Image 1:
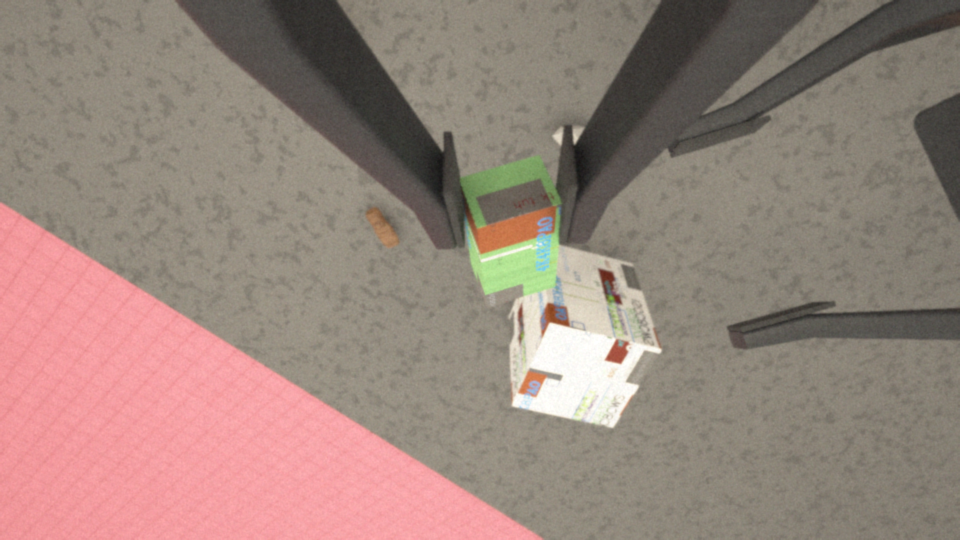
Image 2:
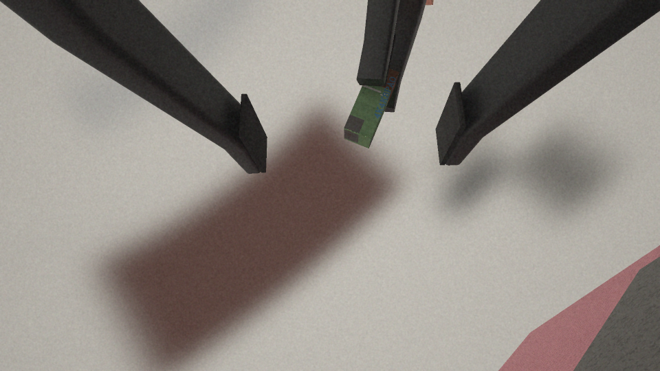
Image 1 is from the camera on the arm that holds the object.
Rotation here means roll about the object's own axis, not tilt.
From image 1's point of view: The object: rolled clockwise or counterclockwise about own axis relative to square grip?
Counterclockwise

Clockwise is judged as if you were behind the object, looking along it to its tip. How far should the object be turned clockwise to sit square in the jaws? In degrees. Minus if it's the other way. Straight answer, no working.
16.7
